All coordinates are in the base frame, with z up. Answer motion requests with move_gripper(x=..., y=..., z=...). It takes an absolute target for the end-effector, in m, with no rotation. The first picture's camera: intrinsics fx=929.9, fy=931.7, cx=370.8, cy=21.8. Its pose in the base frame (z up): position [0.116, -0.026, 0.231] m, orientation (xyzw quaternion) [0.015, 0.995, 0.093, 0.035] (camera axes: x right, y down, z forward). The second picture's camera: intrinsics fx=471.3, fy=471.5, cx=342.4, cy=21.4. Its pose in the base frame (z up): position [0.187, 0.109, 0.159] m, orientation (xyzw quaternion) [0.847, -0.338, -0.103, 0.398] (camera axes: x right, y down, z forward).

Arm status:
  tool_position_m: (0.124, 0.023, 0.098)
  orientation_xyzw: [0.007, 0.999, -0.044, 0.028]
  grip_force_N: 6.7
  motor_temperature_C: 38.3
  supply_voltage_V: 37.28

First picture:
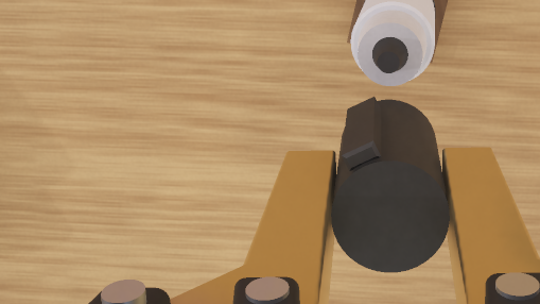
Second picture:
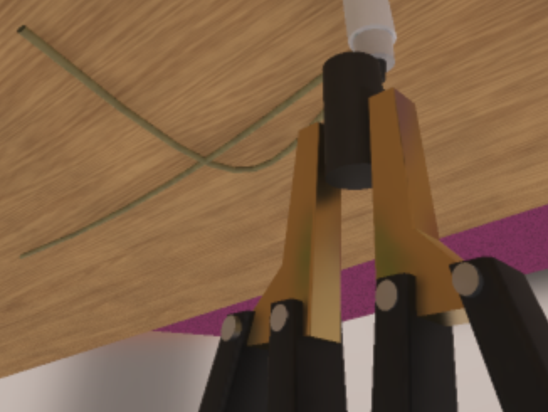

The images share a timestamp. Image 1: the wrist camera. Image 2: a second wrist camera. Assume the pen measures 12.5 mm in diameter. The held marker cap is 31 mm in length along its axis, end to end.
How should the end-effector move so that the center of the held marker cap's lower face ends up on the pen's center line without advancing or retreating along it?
move_gripper(x=0.124, y=0.009, z=0.098)
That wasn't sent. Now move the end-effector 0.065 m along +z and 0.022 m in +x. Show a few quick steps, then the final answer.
Now at (0.124, 0.023, 0.098)
Move by (0.022, 0.000, 0.065)
x: 0.124 + 0.022 = 0.146
y: 0.023 + 0.000 = 0.023
z: 0.098 + 0.065 = 0.163
Answer: move_gripper(x=0.146, y=0.023, z=0.163)
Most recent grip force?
6.7 N
